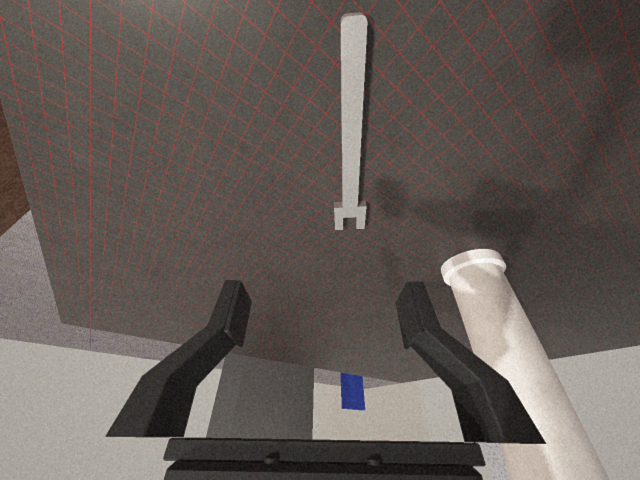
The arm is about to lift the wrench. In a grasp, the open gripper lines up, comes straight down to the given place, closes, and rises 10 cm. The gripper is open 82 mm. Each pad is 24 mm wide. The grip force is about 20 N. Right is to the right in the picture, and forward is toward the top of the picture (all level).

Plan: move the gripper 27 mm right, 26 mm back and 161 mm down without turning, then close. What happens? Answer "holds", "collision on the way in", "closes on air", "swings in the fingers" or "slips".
holds

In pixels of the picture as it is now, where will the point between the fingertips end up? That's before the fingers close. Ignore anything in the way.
(350, 163)
